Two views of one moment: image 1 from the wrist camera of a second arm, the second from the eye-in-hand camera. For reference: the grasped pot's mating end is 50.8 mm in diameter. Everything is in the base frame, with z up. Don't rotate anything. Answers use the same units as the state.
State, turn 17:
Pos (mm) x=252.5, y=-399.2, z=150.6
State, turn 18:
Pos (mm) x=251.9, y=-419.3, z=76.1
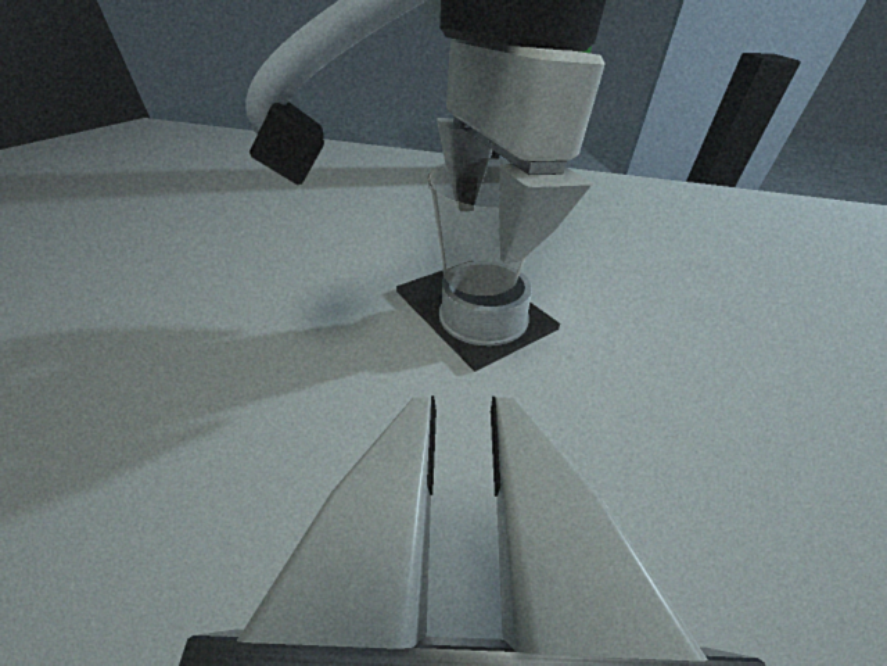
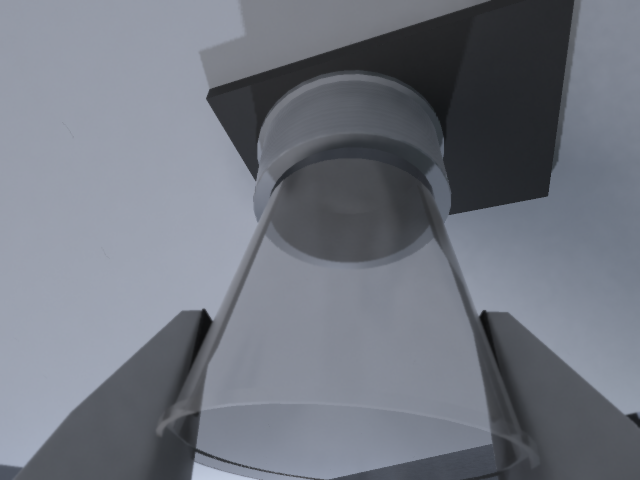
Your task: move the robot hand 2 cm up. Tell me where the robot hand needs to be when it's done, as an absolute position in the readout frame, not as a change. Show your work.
Now at x=251.9, y=-419.3, z=76.1
Move by x=0.0, y=0.0, z=20.0
x: 251.9 + 0.0 = 251.9
y: -419.3 + 0.0 = -419.3
z: 76.1 + 20.0 = 96.1
Final answer: x=251.9, y=-419.3, z=96.1
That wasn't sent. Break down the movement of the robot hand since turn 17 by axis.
x=-0.6, y=-20.1, z=-74.5
